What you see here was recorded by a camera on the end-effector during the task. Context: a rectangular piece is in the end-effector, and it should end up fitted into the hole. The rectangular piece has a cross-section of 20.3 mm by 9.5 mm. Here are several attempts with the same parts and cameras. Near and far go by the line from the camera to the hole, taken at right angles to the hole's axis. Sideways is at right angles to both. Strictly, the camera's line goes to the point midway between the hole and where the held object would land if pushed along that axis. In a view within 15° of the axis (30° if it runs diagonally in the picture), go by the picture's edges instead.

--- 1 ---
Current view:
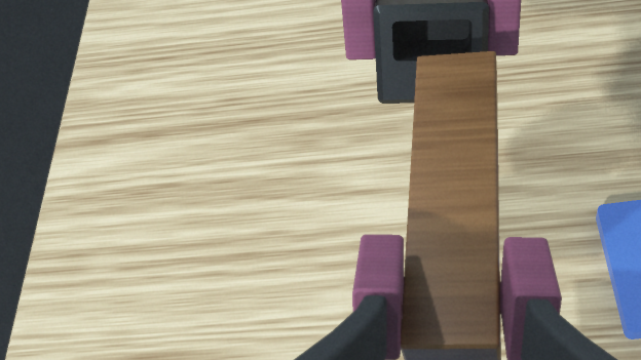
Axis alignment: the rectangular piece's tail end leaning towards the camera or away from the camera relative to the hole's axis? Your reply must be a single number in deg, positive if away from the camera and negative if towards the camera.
27
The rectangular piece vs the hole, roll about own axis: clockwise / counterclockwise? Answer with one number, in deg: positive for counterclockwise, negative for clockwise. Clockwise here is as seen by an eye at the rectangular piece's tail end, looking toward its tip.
5
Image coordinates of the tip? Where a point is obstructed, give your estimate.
[457, 65]
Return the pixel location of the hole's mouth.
[432, 40]
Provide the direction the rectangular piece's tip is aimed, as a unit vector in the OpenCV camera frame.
[0.07, -0.85, 0.52]

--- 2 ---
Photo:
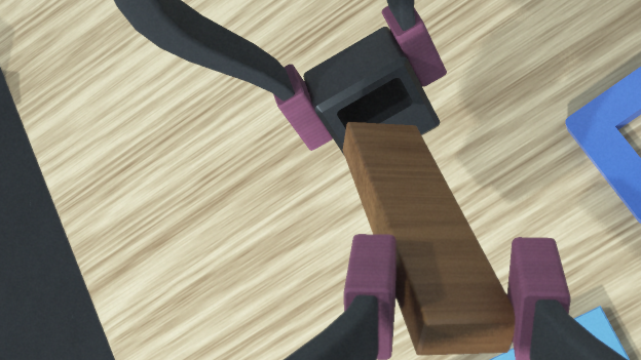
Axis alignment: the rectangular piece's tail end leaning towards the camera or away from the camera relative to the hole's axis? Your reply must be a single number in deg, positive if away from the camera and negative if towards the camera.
-3
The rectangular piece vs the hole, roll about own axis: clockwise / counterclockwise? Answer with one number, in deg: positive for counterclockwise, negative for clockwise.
-37
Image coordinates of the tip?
[379, 137]
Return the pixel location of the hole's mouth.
[375, 108]
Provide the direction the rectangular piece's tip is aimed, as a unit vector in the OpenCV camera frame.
[-0.22, -0.60, 0.77]

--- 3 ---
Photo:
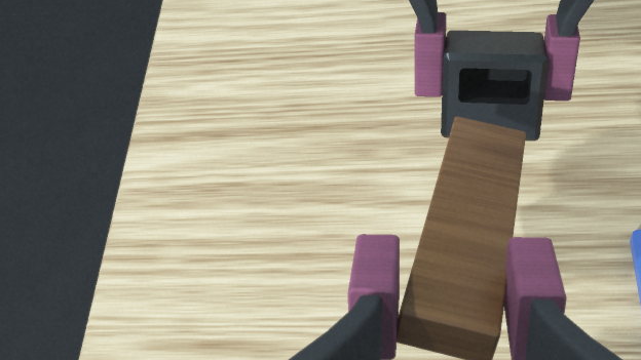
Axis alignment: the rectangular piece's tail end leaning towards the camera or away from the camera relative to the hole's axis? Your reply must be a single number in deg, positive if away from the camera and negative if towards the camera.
3
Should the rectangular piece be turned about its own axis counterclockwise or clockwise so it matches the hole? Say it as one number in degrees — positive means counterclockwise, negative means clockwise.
9
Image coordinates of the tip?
[487, 137]
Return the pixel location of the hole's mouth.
[494, 86]
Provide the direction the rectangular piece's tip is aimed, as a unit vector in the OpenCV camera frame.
[0.20, -0.60, 0.77]
